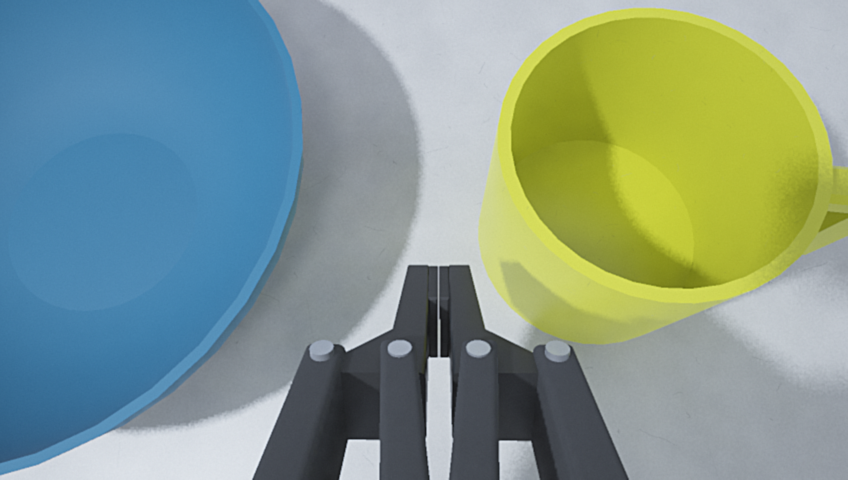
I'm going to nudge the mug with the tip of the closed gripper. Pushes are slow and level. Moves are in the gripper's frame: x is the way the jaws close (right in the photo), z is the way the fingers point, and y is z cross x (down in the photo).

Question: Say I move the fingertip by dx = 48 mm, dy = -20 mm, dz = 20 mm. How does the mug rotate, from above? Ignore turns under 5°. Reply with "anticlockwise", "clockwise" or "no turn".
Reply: no turn
